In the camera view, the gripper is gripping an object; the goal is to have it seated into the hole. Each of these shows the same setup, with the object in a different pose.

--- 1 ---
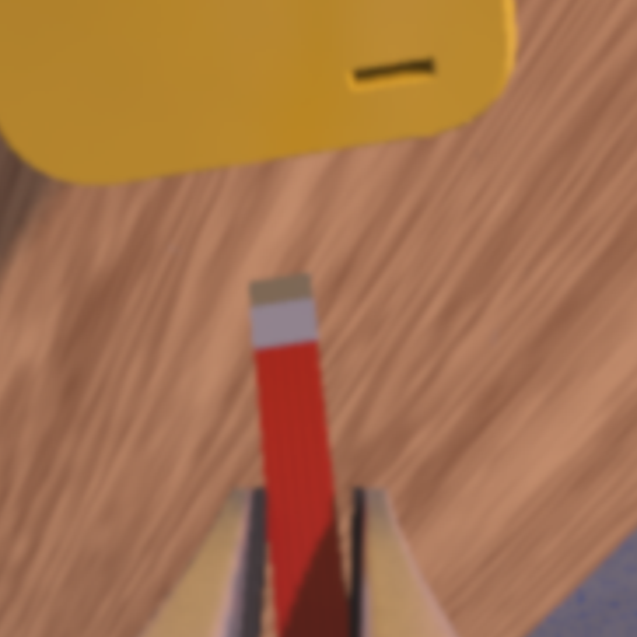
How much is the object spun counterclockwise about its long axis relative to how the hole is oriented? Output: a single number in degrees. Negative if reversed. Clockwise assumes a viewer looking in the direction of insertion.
-4

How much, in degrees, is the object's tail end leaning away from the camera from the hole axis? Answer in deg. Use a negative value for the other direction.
5

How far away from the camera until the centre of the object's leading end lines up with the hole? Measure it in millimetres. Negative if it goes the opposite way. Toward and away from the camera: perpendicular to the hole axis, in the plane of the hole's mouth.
-24.9

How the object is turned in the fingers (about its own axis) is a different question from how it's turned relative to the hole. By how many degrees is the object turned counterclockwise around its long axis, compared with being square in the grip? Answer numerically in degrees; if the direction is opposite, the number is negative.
5

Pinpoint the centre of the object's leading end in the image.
[279, 279]

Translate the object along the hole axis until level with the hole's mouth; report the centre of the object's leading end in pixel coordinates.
[280, 266]

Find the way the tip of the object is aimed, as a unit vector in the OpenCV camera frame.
[-0.12, -0.86, 0.49]

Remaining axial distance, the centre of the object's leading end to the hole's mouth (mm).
2.3 mm

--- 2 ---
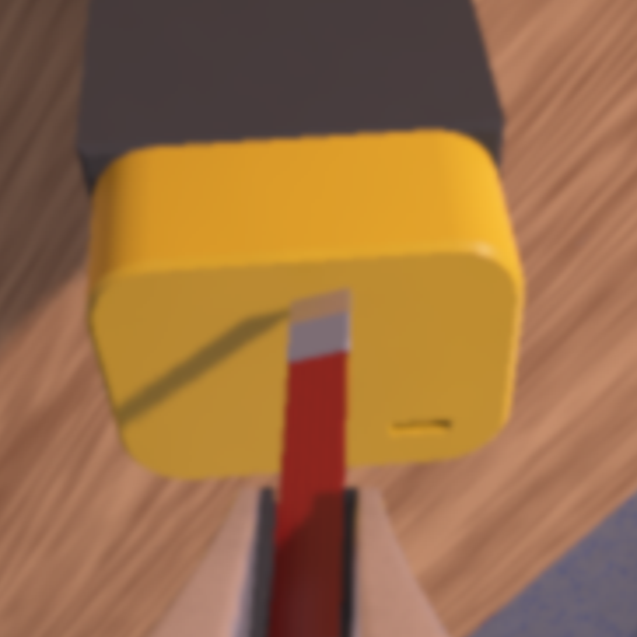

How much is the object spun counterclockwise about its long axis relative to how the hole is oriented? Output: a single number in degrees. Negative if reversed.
17

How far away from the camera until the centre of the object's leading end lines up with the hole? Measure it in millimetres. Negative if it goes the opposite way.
28.8

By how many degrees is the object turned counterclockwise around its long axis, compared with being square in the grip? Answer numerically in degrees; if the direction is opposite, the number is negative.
17

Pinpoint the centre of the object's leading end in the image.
[321, 297]

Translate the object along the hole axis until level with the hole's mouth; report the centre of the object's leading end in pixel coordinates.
[319, 280]

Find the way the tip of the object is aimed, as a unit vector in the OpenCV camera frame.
[0.00, -0.82, 0.58]

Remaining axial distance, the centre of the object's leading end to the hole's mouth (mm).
3.0 mm

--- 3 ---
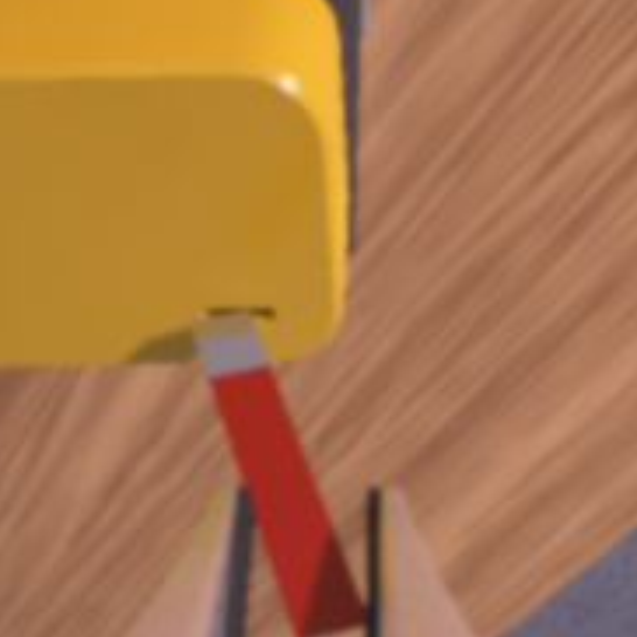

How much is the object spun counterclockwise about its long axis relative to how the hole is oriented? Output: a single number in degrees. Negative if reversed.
-1

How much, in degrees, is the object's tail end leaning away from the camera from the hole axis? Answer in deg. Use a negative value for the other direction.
-5

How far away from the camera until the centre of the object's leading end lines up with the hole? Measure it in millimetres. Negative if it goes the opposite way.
0.7

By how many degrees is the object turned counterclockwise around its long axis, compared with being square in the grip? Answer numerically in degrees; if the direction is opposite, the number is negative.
0

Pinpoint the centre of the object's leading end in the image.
[219, 318]

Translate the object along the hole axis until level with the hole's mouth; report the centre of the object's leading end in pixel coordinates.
[221, 308]

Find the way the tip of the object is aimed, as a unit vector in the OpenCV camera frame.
[-0.31, -0.74, 0.60]

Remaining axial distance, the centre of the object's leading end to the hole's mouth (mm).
1.9 mm

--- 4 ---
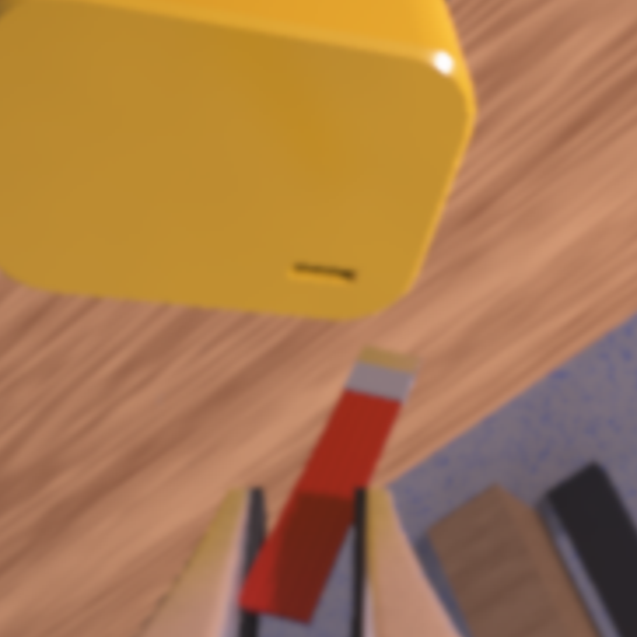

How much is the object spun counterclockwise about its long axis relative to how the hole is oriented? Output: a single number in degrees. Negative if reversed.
11

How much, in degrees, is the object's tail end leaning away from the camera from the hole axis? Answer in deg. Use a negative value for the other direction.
-19

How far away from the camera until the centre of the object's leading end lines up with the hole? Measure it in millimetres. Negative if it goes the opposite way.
-3.1

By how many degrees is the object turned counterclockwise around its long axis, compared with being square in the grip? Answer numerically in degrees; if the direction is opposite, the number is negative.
-6

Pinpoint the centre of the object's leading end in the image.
[392, 354]

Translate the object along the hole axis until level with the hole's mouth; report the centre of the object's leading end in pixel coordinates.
[377, 282]

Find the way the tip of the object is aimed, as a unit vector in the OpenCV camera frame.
[0.23, -0.63, 0.74]

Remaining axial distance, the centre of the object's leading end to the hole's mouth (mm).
12.8 mm

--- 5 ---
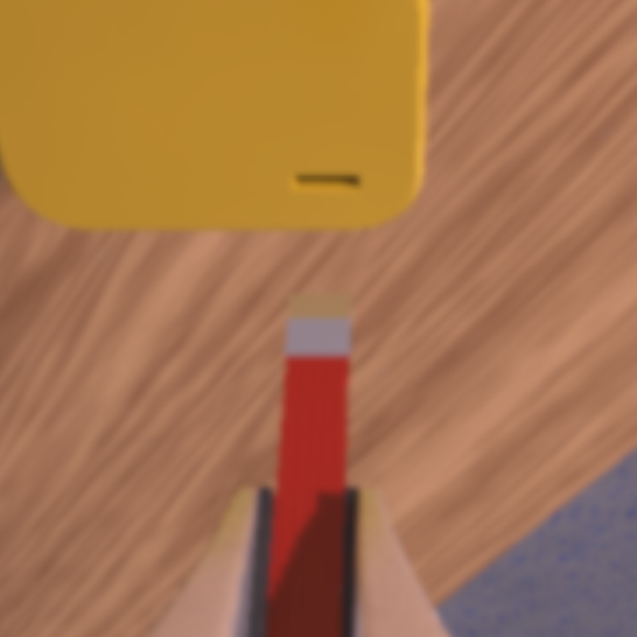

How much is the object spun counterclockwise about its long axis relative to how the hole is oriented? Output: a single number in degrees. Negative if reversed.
0

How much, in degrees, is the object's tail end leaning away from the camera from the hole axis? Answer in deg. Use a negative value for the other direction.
0

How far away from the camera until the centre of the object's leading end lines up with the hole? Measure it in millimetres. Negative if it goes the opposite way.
0.0

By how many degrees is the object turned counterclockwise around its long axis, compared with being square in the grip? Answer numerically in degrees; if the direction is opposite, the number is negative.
0

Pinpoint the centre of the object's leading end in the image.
[320, 297]

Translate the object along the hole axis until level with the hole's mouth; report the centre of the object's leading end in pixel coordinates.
[326, 182]

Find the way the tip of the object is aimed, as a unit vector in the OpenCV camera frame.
[0.00, -0.82, 0.58]

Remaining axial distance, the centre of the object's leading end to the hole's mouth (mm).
21.6 mm

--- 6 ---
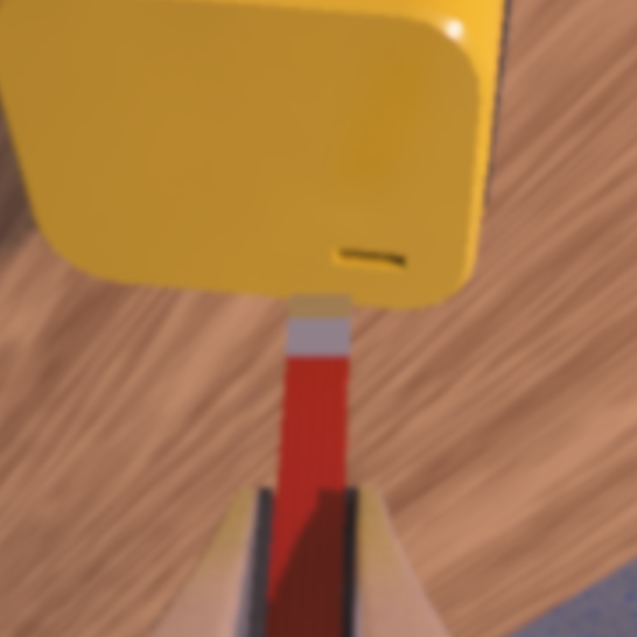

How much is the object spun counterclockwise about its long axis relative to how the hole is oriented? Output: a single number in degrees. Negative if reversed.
1

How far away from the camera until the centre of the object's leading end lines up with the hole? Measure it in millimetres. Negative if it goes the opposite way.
-2.0

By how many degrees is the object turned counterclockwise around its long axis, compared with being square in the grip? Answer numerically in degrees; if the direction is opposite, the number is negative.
0

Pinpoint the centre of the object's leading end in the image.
[320, 297]

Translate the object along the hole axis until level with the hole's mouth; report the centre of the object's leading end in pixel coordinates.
[328, 263]

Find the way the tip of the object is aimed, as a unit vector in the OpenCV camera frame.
[0.00, -0.82, 0.58]

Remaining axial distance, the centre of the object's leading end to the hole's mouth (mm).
6.1 mm

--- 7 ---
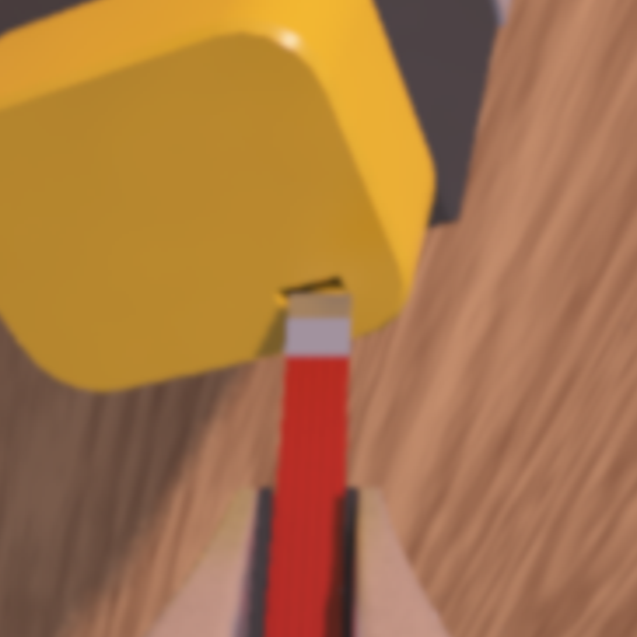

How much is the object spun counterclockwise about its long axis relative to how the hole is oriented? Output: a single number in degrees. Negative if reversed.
-21

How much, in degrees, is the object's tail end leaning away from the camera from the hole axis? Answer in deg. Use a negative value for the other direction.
4

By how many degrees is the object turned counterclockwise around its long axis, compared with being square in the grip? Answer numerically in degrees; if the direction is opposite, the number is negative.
0

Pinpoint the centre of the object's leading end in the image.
[320, 297]

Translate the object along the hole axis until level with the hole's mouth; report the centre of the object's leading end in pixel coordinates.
[321, 293]

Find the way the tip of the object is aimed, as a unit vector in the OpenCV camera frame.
[0.00, -0.82, 0.58]

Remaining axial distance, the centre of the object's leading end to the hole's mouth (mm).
0.7 mm

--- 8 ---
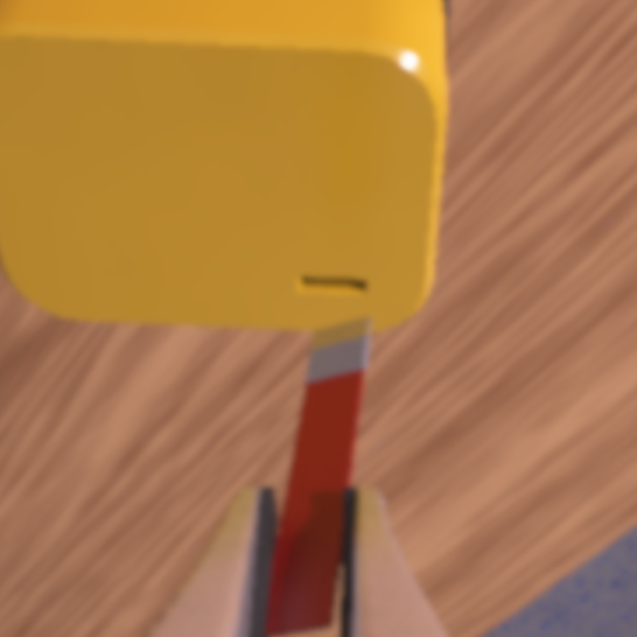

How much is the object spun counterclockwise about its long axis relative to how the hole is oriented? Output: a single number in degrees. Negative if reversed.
23

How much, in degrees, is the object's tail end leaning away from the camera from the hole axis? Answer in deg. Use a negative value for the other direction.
-5

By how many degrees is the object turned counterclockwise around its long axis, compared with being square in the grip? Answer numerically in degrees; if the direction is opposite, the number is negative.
21

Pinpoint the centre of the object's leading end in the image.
[343, 326]

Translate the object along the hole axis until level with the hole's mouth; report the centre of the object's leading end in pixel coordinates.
[346, 286]

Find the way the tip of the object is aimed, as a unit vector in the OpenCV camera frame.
[0.07, -0.73, 0.68]

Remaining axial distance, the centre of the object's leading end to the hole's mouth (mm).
7.6 mm
